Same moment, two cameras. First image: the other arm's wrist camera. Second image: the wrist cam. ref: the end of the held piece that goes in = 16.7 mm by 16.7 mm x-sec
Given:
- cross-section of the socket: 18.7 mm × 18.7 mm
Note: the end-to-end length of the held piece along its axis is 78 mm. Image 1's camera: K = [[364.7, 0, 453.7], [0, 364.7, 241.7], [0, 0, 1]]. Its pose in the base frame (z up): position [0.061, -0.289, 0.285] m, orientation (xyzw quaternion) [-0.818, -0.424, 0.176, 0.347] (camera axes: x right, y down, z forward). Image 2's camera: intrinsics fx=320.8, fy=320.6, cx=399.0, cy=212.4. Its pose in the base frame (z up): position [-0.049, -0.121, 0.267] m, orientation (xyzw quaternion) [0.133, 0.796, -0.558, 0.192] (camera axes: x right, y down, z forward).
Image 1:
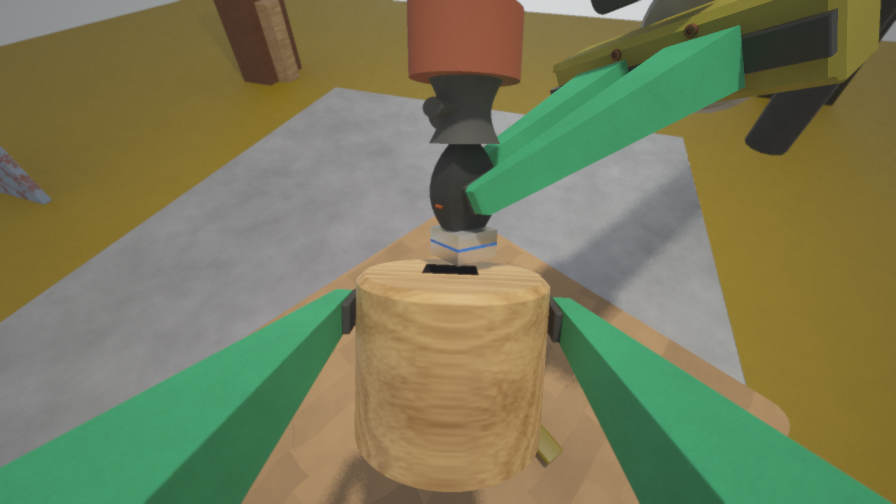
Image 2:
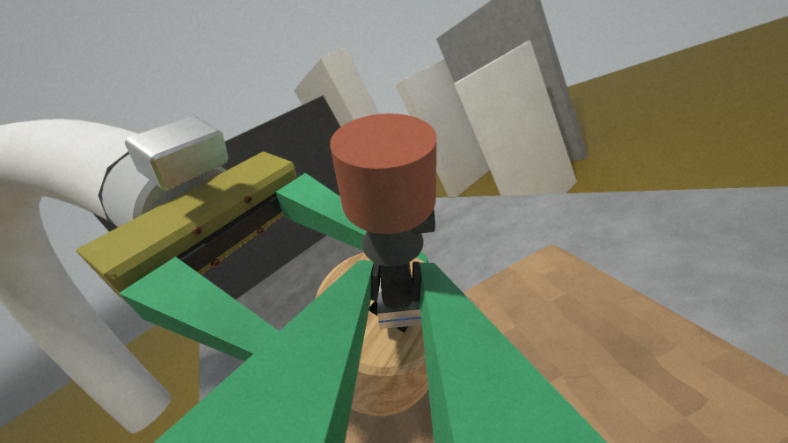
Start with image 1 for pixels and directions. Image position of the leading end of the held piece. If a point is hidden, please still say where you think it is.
(463, 256)
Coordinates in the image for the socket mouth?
(450, 269)
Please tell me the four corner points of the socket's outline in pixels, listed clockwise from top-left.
(426, 263), (476, 265), (479, 275), (421, 273)
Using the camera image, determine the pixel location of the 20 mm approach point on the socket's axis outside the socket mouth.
(452, 211)
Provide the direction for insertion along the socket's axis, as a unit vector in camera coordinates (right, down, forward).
[-0.04, 0.99, 0.10]
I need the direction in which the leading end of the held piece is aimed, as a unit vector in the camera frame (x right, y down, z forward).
[-0.01, 0.96, 0.27]
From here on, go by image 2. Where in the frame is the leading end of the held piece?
(399, 310)
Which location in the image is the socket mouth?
(397, 304)
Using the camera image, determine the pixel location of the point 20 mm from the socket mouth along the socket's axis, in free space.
(400, 278)
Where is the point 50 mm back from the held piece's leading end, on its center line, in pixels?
(390, 215)
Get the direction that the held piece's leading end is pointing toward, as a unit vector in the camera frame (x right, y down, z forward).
[0.06, 0.81, 0.59]
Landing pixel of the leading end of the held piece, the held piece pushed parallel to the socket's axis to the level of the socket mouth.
(398, 315)
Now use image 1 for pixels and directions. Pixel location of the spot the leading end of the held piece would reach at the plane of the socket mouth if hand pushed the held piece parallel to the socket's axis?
(462, 268)
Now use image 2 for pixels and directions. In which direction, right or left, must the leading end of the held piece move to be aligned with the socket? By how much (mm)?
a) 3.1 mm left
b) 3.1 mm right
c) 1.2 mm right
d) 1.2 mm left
d
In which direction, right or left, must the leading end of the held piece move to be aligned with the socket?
Left
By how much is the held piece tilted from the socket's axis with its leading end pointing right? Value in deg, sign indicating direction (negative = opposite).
8
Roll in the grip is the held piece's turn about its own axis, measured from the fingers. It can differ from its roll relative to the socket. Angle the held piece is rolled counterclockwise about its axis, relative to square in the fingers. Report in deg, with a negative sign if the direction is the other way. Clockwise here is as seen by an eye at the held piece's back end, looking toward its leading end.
6
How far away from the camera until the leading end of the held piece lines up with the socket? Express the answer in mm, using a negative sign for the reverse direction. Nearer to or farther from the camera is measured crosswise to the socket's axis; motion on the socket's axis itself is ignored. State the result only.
5.2
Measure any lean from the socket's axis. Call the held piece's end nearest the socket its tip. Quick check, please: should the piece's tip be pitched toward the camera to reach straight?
No
